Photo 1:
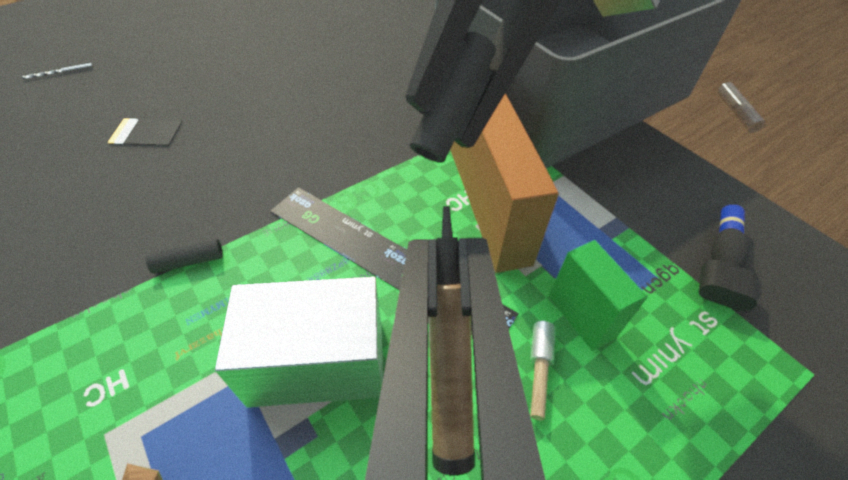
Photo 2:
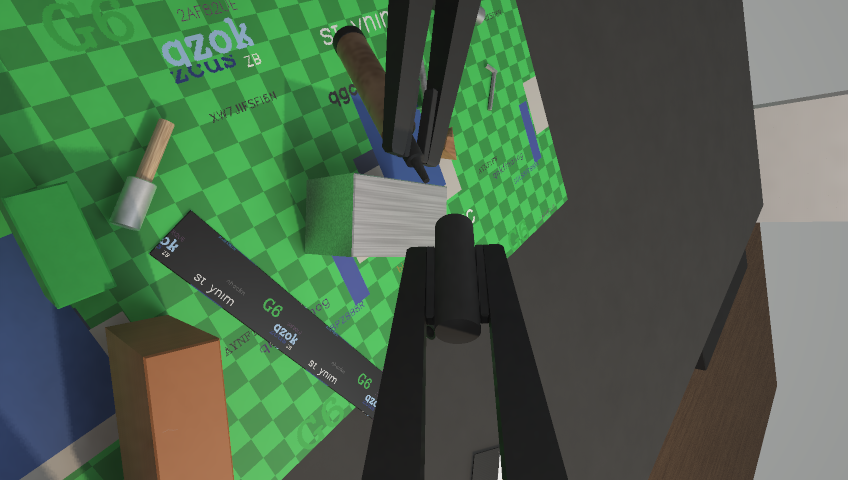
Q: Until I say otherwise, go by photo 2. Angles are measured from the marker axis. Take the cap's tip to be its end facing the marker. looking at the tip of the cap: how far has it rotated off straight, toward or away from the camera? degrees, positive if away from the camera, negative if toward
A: +20°
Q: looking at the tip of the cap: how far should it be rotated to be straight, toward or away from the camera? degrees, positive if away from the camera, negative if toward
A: -20°
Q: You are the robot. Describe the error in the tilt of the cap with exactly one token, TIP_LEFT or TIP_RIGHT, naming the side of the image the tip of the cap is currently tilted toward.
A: TIP_RIGHT
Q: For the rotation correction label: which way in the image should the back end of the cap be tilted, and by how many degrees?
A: Right, 19°
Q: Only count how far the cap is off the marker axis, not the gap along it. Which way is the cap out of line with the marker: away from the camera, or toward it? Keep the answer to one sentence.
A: It is out of line away from the camera.
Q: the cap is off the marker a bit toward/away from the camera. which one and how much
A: away, 6 mm
